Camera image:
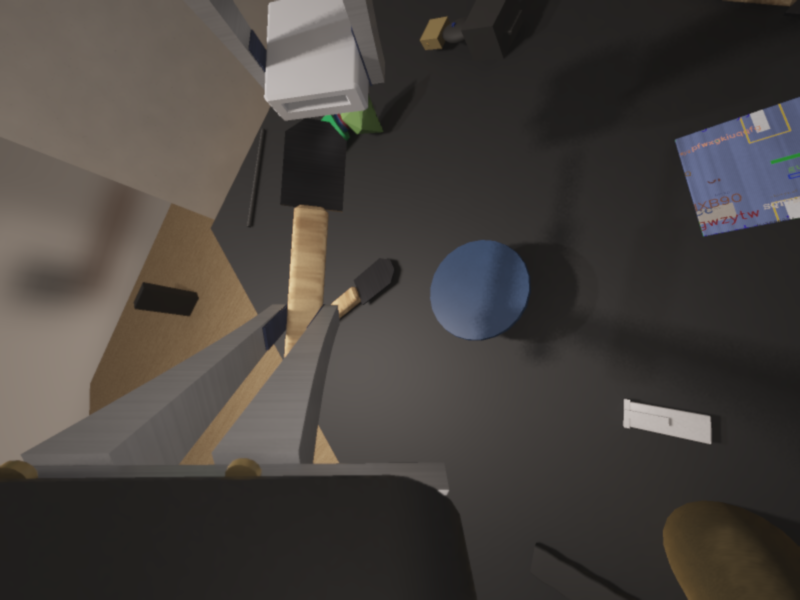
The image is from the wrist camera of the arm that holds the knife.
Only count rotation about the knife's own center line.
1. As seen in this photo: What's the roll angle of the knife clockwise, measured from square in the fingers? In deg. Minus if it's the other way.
11
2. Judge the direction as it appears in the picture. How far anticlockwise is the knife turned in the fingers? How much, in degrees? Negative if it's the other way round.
-11
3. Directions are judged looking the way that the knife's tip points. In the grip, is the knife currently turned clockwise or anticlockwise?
Clockwise
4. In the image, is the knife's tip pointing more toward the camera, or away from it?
Away
